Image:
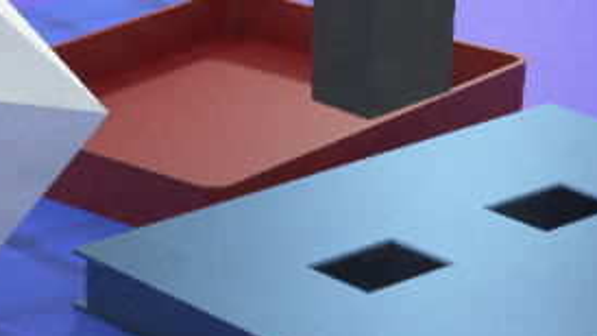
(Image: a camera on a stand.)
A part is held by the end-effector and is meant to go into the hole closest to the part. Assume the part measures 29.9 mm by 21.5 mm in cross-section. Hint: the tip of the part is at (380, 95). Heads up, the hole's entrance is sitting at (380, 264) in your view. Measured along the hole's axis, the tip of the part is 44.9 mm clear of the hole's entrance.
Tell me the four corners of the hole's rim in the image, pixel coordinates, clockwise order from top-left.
(309, 266), (391, 238), (451, 263), (368, 291)
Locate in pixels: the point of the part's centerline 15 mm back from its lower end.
(382, 40)
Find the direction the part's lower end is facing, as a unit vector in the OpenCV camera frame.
[0.06, 0.84, 0.54]
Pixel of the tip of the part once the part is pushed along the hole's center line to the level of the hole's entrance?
(370, 255)
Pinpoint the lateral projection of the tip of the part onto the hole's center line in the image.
(391, 103)
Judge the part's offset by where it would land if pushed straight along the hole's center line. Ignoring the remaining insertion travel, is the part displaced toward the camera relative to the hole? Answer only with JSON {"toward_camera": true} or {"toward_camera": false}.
{"toward_camera": false}
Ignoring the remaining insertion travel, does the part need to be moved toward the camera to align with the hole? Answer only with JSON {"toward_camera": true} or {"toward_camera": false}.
{"toward_camera": true}
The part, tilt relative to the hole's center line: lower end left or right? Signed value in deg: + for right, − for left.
+1.7
